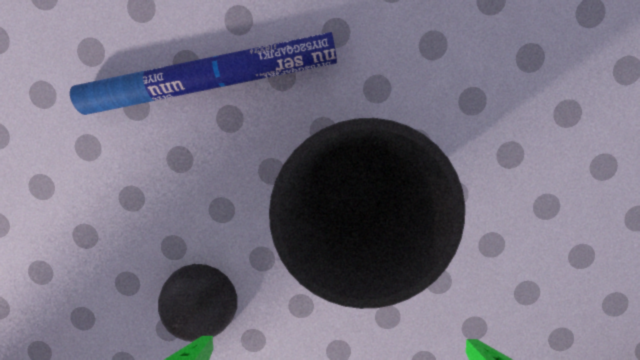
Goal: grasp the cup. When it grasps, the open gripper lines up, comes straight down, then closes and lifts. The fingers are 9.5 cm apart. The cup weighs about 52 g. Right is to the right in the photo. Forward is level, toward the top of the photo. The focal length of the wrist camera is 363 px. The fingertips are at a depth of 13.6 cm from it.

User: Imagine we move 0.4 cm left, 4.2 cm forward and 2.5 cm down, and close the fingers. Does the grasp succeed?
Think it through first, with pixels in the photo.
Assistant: Open fingertips: (218, 218) and (439, 220)
Their height above the table: 5.6 cm
Way in: clear.
The fingers overlap it by 3.2 cm from their tips.
Width at the pads: 6.5 cm
Once gripped, the pads press on it head-on.
Weight: about 52 g
Center of mass: (355, 192), 0.9 cm horizontally from the middle of where it's gripped
The pads can hold that.
Answer: Yes.
